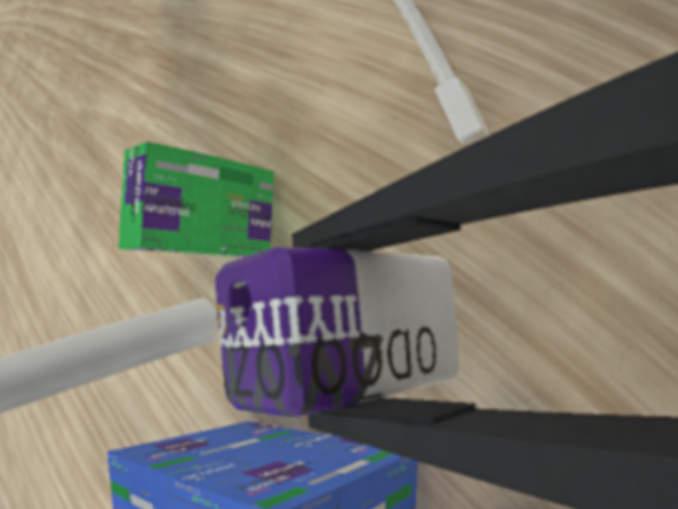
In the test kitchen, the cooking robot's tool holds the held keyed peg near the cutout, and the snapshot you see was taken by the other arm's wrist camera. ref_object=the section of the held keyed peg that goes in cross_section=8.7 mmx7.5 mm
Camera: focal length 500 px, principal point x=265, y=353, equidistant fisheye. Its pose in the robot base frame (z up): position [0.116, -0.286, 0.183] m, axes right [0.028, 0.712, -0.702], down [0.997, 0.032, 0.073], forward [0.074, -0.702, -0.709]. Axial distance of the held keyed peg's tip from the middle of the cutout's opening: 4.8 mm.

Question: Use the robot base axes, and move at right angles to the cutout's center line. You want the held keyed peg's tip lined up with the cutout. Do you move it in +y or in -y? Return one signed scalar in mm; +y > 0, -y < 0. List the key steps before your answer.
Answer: Move down in the image ≈ -2.7 mm, along [1.00, 0.00, -0.03]
Move away from the camera ≈ -4.2 mm, along [0.00, -0.99, -0.17]
y: -2.7 × 0.0 + -4.2 × -0.99 = 4.2 mm
Final answer: 4.2

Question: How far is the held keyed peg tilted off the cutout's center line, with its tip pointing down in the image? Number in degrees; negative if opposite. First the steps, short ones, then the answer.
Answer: Tip at x=207, y=316
30 mm back along its center line: x=62, y=361
If it were straight, that would be at x=56, y=327
The difference has a component of 33.8 px down in the image
At about 5.84 px/mm, that's 33.8 / 5.84 = 5.8 mm
Its rear end leans asin(5.8 / 30) = 11° that way, so its tip points up in the image
Final answer: -11

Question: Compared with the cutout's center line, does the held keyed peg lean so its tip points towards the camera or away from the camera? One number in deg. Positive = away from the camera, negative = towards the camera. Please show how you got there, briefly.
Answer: If it were straight, the held keyed peg would be seen about 61° from end-on
It's seen about 61° from end-on
Its rear end leans 61 - 61 = 0°
Final answer: 0

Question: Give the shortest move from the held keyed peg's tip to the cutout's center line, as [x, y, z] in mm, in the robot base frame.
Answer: [-2.7, 4.1, 0.8]

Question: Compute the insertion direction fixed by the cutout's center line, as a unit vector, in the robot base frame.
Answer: [-0.03, 0.17, -0.98]

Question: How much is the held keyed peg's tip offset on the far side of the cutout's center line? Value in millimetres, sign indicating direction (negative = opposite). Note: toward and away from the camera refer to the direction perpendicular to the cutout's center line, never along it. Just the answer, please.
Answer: 4.2

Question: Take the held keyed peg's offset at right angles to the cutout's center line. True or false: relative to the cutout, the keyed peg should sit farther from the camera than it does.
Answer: False

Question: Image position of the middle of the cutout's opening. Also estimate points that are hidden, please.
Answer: x=238, y=301

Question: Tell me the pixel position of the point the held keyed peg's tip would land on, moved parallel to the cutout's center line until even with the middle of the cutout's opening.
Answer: x=228, y=315
